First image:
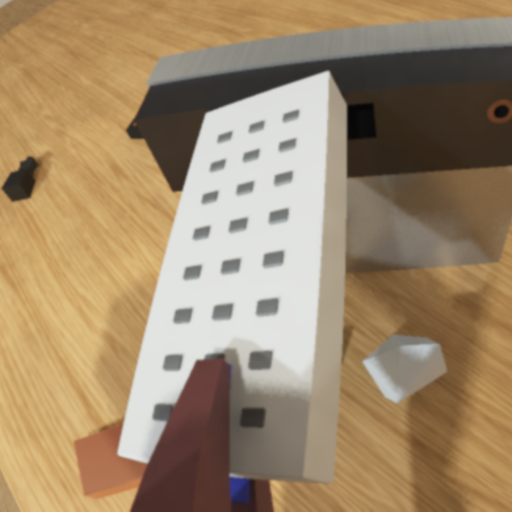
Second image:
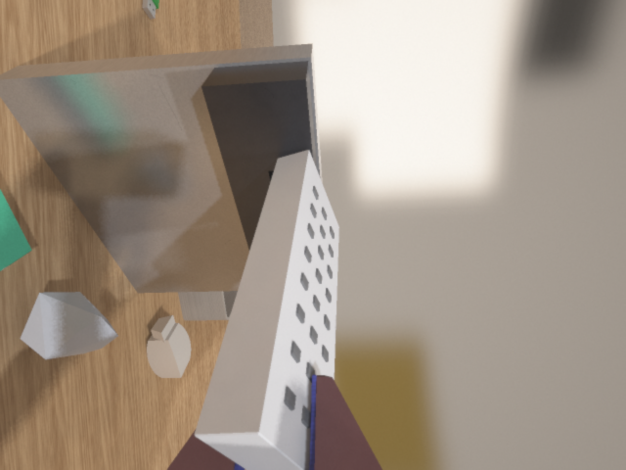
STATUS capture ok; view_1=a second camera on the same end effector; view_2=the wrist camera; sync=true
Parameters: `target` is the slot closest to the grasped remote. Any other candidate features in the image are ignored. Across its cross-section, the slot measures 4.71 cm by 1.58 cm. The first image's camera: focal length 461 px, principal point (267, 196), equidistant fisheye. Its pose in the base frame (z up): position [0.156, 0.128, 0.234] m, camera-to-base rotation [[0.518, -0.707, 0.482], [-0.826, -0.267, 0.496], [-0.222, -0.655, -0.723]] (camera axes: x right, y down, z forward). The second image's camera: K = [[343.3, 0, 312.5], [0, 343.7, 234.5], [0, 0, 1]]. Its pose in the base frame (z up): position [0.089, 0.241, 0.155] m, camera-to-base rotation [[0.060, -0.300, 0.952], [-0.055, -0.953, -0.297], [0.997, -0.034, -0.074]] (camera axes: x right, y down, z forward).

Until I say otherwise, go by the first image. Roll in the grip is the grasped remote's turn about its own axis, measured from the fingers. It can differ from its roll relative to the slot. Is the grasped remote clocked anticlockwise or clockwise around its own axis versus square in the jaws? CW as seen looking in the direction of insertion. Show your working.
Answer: Across its tip, its midline runs from (217, 127) to (337, 87)
Square in the fingers, that would run from (210, 115) to (342, 101)
So it's rolled about 15° anticlockwise
Answer: Anticlockwise

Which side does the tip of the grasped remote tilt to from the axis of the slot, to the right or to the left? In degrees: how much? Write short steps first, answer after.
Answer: Tip at (274, 108)
50 mm back along its center line: (254, 231)
If it were straight, that would be at (256, 226)
The difference has a component of 2.0 px to the left
At about 3.77 px/mm, that's 2.0 / 3.77 = 0.5 mm
Its back end leans asin(0.5 / 50) = 1° that way, so its tip points to the right
Answer: Right, 1 deg

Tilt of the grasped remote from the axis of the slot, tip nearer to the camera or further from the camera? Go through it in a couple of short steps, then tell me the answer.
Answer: Tip at (274, 108)
50 mm back along its center line: (254, 231)
If it were straight, that would be at (256, 226)
The difference has a component of 5.8 px further from the camera
At about 2.25 px/mm, that's 5.8 / 2.25 = 2.6 mm
Its back end leans asin(2.6 / 50) = 3° that way, so its tip points nearer to the camera
Answer: Nearer

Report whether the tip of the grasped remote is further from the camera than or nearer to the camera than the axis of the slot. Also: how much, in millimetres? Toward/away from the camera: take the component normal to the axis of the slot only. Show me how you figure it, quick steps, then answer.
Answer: The first image: tip at (274, 108), slot at (308, 126)
The second image: tip at (310, 194), slot at (291, 209)
Let g be the gap along the axis, d the offset away from the first image's camera, and s the offset to the right in the first image
s ≈ -12.2 mm
In the first image it looks -5.6 mm out along the axis: 0.65 g + 0.76 d + 0.04 s = -5.6
In the second image it looks 8.4 mm across the axis (right is positive): -1.0 d - 0.06 s = 8.4
Solving: g = 1.1 mm, d = -7.7 mm
Answer: Nearer, 7.7 mm

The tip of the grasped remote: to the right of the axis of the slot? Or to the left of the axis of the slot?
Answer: Left

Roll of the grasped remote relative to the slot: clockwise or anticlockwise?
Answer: Anticlockwise

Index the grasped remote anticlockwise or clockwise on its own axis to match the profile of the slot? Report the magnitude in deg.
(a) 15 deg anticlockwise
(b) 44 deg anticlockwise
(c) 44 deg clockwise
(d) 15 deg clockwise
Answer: d
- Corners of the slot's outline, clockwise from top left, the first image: (237, 116), (373, 102), (376, 137), (249, 149)
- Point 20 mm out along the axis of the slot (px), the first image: (305, 167)
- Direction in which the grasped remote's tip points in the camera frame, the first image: [0.11, -0.78, 0.61]
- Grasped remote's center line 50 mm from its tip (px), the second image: (299, 273)
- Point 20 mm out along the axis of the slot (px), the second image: (288, 237)
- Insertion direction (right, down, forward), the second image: [0.03, -0.69, 0.72]
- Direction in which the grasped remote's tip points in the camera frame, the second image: [0.08, -0.67, 0.74]
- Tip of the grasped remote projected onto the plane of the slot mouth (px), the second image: (310, 193)
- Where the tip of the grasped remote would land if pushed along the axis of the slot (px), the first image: (274, 105)

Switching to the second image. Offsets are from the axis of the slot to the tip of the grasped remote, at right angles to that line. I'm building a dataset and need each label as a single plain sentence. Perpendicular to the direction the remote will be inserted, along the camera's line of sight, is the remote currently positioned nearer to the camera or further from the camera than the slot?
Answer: It is positioned nearer to the camera.

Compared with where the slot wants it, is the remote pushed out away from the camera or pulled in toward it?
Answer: Pulled in

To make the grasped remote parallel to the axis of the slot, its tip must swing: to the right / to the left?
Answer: Left

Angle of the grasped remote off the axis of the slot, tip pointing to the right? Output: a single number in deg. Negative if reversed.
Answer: 3

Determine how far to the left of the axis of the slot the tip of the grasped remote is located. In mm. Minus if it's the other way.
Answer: -8.9

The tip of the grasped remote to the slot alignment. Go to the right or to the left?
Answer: Left
